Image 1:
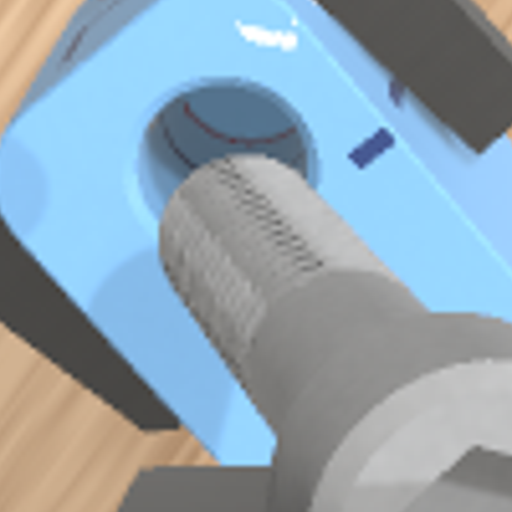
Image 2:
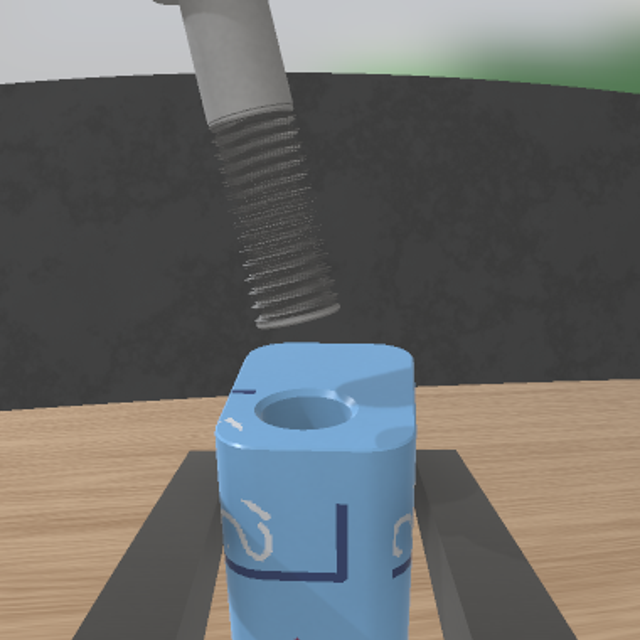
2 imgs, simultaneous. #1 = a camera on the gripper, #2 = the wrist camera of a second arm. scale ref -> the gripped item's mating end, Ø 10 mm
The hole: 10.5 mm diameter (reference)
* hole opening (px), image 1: (221, 171)
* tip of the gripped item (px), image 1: (238, 235)
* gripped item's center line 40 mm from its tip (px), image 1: (439, 480)
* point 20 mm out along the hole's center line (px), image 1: (193, 271)
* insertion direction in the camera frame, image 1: [-0.03, -0.42, 0.91]
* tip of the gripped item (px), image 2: (299, 318)
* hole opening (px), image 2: (306, 408)
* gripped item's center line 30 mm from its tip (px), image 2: (237, 62)
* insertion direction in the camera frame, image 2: [0.01, 0.88, 0.48]
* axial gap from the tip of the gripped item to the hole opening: 10.2 mm
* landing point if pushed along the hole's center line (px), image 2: (301, 401)
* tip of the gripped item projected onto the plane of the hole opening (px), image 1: (250, 186)

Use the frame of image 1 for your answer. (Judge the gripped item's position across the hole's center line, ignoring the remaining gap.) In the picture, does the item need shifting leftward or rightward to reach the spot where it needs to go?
It needs shifting leftward.

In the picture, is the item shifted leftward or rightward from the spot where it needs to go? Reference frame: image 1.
It's shifted rightward.

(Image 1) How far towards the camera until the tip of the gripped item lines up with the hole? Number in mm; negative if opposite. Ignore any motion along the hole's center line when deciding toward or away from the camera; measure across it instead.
0.5

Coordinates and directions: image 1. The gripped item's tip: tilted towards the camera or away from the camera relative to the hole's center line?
away

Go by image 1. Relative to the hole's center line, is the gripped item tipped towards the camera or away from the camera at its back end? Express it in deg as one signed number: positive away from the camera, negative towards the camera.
-4.9

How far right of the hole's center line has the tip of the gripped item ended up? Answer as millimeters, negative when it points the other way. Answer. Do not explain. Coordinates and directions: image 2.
-0.6

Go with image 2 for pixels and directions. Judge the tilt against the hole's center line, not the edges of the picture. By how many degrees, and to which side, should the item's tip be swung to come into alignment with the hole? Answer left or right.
12.0 degrees, left

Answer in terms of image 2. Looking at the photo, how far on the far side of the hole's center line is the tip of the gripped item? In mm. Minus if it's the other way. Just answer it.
1.9

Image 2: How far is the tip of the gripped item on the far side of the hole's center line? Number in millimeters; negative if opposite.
1.9
